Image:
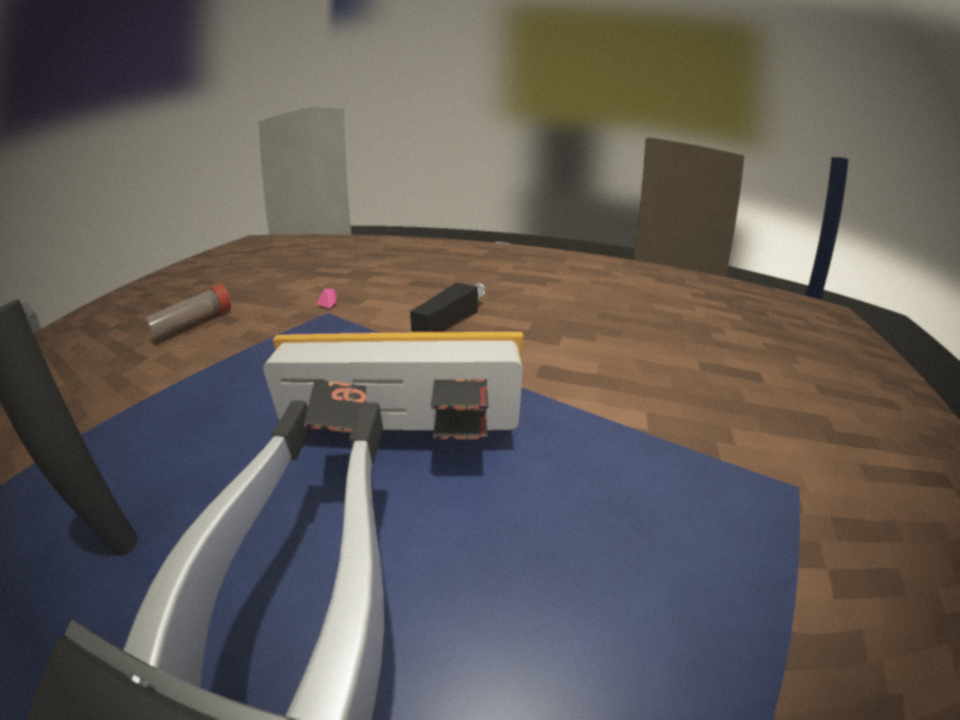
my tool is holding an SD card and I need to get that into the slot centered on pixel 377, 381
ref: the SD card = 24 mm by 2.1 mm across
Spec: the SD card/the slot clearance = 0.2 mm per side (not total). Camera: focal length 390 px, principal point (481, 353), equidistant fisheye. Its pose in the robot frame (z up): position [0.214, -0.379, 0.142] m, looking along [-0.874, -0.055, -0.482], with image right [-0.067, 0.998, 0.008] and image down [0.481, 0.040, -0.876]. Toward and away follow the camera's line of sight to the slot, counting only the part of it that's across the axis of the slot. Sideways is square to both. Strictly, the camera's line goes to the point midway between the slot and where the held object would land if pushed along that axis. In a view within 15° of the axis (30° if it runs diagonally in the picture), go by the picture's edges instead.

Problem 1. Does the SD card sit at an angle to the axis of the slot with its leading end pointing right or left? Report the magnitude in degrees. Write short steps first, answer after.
Leading end at (340, 384)
30 mm back along its center line: (334, 425)
If it were straight, that would be at (320, 426)
The difference has a component of 13.6 px right
At about 2.54 px/mm, that's 13.6 / 2.54 = 5.4 mm
Its tail end leans asin(5.4 / 30) = 10° that way, so its leading end points left
Final answer: Left, 10°
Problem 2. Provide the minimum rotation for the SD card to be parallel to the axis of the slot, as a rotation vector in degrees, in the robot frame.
[0, 0, -12]
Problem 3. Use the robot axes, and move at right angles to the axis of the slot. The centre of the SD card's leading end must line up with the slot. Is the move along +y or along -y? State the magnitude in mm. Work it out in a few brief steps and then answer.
Move right ≈ 15.4 mm, along [-0.08, 0.88, -0.48]
Move to the far side ≈ -4.2 mm, along [0.04, -0.47, -0.88]
y: 15.4 × 0.88 + -4.2 × -0.47 = 15.5 mm
Final answer: +y, 15.5 mm
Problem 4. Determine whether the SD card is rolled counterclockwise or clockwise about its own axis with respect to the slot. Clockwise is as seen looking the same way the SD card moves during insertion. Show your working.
Across its leading end, its midline runs from (314, 380) to (366, 387)
Matched to the slot, that would run from (315, 386) to (366, 381)
So it's rolled about 15° clockwise
Final answer: Clockwise
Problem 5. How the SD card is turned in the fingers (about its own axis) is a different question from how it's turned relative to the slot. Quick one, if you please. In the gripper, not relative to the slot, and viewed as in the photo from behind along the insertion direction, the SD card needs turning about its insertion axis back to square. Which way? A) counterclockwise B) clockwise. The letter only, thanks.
A
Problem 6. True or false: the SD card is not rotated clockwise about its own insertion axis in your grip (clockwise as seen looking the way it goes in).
False
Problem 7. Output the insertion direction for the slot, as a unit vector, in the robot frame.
[-1.00, -0.09, 0.00]
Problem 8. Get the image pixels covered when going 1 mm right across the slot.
2.1
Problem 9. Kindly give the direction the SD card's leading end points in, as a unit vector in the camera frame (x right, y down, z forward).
[-0.23, -0.47, 0.85]
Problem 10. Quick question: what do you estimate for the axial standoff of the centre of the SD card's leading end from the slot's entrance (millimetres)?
7.6 mm
